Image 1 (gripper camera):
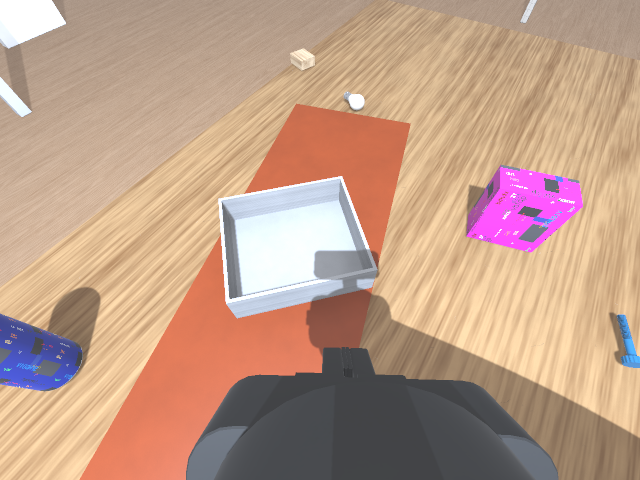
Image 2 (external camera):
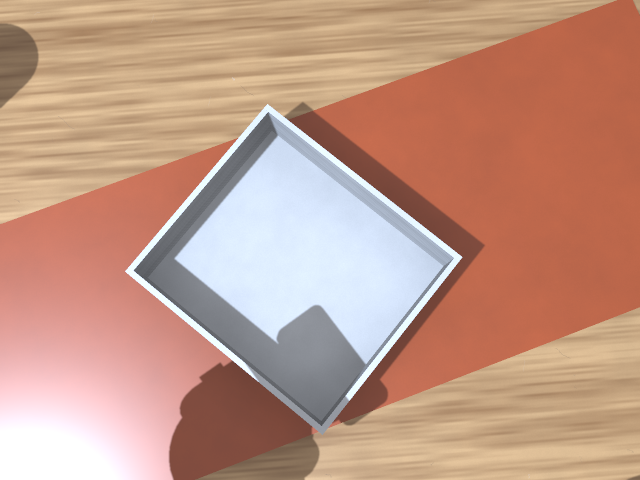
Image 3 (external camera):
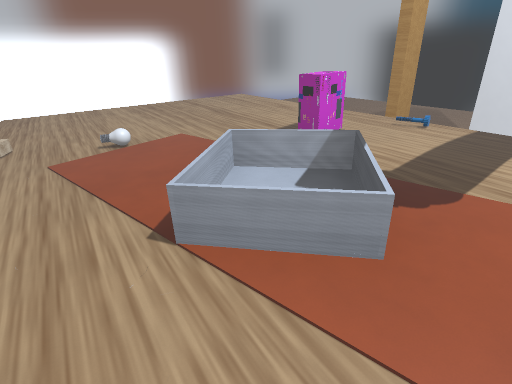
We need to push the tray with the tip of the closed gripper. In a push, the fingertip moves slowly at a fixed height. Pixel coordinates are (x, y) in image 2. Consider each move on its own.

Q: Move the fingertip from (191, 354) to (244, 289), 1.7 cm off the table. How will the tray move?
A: It slides, and turns clockwise by about 10° (seen from above).

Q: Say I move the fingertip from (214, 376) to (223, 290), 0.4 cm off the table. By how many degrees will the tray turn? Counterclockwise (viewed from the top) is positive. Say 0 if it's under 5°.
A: -18

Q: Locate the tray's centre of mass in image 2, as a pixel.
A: (295, 269)

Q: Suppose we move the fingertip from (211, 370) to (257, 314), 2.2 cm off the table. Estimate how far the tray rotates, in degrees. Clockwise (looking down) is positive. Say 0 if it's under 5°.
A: 0

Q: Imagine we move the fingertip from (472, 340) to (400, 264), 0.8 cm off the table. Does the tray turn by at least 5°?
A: Yes

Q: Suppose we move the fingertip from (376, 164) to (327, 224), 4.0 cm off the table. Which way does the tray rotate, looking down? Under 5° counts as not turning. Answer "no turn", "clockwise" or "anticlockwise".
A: no turn
